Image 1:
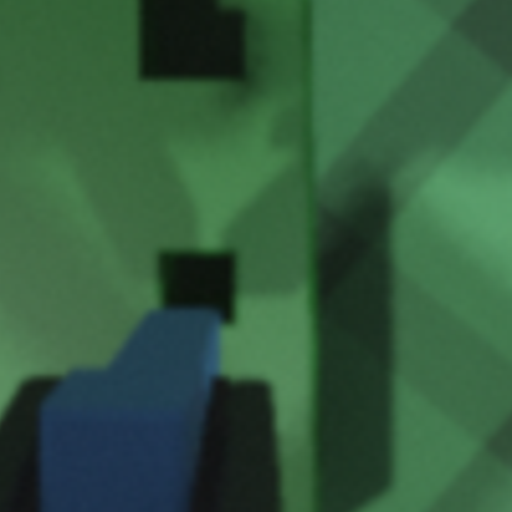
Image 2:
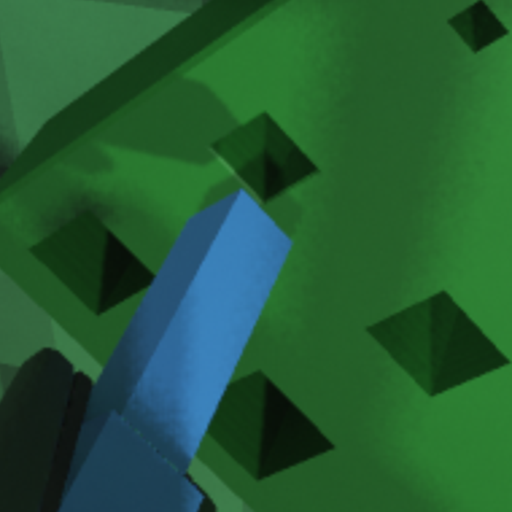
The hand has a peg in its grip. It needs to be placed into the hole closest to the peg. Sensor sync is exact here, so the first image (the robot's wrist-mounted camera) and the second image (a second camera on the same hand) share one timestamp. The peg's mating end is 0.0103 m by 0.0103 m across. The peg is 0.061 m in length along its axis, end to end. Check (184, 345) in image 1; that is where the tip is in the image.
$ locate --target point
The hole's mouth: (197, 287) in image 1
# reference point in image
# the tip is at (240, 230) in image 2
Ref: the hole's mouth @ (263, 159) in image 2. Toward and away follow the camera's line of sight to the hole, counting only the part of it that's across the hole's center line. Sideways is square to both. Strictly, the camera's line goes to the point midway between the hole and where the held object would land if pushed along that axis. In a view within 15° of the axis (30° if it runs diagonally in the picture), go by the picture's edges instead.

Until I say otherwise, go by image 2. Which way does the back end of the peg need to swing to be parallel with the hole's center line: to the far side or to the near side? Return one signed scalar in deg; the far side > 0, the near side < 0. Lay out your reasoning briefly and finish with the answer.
If it were straight, the peg would be seen about 43° from end-on
It's seen about 44° from end-on
Its back end leans 44 - 43 = 1° to the far side, so its tip points to the near side
Final answer: -1

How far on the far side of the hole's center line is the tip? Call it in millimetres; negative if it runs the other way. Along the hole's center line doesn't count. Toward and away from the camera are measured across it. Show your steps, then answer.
Tip at (240, 230), hole at (263, 159)
Gap along the axis ≈ 20.0 mm
Pushed straight in, it lands at (286, 146)
Its miss has a component of 22.2 px to the near side
Scale that way ≈ 5.25 px/mm
Offset = 22.2 / 5.25 = 4.2 mm
Final answer: -4.2

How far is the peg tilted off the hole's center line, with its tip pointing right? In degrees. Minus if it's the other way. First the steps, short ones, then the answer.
Tip at (240, 230)
30 mm back along its center line: (158, 389)
If it were straight, that would be at (156, 386)
The difference has a component of 3.6 px right
At about 8.56 px/mm, that's 3.6 / 8.56 = 0.4 mm
Its back end leans asin(0.4 / 30) = 1° that way, so its tip points left
Final answer: -1

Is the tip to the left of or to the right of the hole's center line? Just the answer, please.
Right

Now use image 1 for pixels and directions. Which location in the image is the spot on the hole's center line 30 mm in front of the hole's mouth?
(177, 328)

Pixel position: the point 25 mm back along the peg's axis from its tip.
(161, 390)

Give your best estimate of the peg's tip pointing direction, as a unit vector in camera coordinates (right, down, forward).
[0.00, -0.06, 1.00]

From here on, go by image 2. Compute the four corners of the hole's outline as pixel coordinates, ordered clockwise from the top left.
(210, 147), (264, 112), (317, 170), (262, 203)

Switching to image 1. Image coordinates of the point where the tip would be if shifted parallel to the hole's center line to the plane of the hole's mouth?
(197, 317)

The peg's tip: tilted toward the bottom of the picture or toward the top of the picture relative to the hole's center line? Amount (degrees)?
0 deg
